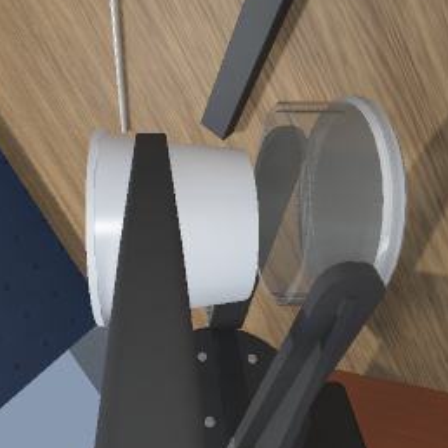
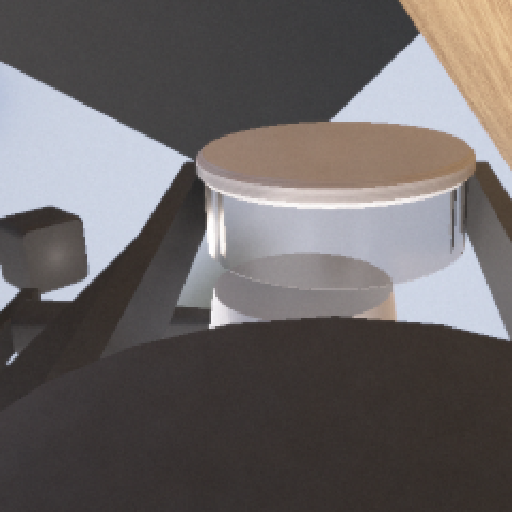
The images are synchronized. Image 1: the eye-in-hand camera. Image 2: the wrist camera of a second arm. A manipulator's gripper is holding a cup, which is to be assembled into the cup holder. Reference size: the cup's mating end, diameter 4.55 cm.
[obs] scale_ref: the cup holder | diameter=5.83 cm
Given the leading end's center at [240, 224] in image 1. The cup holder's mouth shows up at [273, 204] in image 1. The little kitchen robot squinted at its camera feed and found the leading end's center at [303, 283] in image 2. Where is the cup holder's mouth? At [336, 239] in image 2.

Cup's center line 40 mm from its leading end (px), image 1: [109, 227]
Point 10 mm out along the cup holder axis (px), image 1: [241, 204]
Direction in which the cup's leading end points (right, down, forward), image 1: [1.00, -0.02, 0.00]
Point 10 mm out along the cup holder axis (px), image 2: [336, 276]
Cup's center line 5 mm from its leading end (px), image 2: [304, 301]
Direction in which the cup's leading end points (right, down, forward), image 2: [-0.01, -0.96, -0.28]
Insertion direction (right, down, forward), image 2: [-0.02, -0.96, -0.29]
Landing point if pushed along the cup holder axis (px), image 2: [302, 241]
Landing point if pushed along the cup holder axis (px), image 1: [278, 224]

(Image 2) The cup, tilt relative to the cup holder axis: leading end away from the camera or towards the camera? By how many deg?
Away, 1 degree
